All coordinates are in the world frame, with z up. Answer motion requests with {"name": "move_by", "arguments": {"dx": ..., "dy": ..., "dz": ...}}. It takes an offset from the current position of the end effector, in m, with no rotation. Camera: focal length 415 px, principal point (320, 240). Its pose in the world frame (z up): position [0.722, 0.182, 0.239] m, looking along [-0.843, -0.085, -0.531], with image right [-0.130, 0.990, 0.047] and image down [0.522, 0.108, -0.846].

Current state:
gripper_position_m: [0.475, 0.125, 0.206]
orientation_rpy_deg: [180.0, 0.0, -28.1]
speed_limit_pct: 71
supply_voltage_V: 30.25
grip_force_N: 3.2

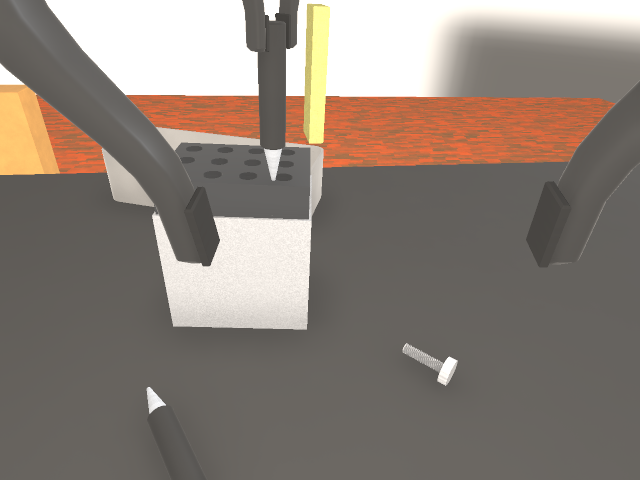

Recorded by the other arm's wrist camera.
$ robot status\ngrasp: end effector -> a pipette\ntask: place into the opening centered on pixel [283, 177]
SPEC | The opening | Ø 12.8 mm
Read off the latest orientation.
[180.0, 0.0, -28.1]
